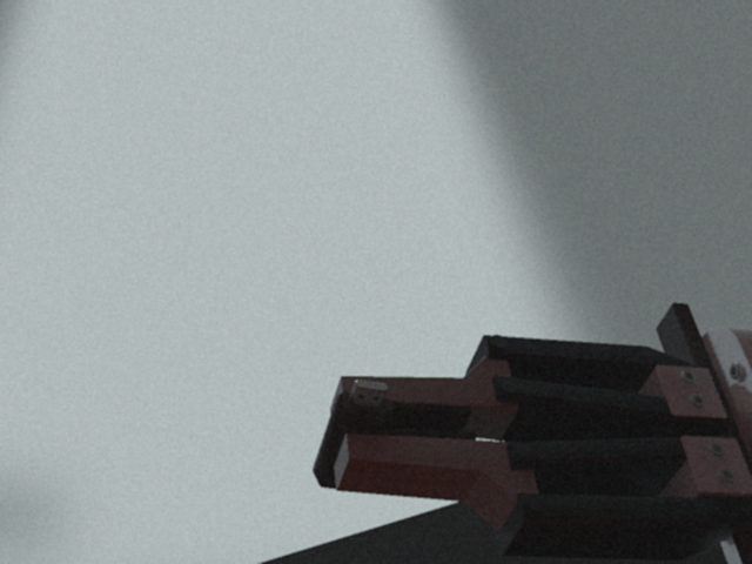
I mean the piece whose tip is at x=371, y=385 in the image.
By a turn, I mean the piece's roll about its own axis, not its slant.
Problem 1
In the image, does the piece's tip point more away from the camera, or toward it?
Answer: Toward
